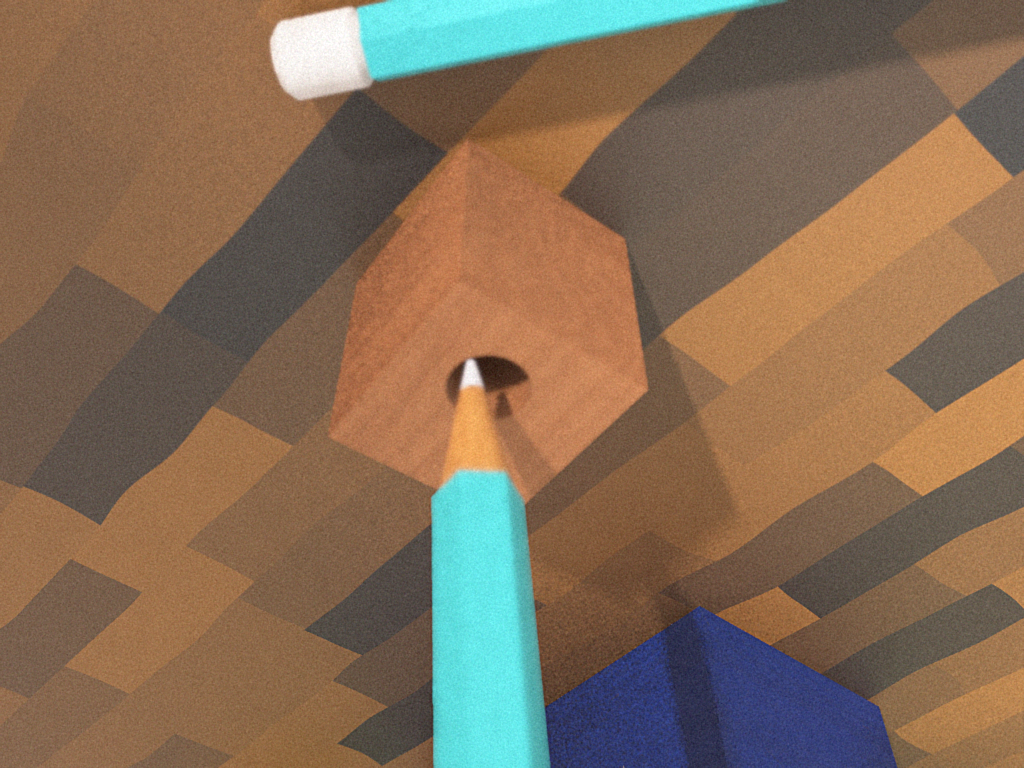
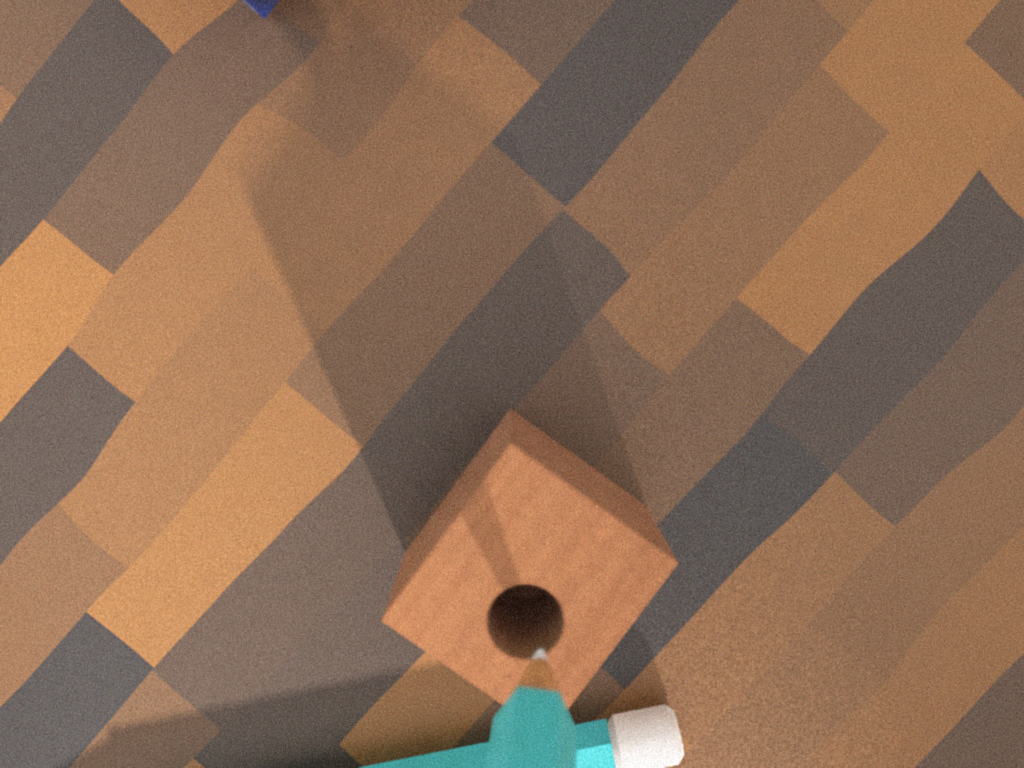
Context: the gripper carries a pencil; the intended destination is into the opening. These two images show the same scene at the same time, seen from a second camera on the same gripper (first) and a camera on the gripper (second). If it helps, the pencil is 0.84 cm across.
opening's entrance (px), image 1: (488, 388)
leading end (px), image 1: (470, 363)
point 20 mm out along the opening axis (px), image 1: (485, 529)
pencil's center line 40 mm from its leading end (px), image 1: (488, 696)
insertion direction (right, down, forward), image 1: [0.00, -0.65, 0.76]
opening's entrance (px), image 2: (525, 621)
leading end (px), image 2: (540, 652)
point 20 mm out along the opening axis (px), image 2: (528, 689)
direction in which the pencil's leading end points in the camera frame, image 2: [0.06, -0.11, 0.99]
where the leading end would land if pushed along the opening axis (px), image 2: (540, 651)
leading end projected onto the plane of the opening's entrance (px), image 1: (470, 362)
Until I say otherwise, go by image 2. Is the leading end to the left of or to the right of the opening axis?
right
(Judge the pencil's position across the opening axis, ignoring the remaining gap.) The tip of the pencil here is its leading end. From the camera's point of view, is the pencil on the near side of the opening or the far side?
The far side.
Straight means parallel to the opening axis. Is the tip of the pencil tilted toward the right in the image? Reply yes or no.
yes
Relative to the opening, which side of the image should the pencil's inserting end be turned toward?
Left
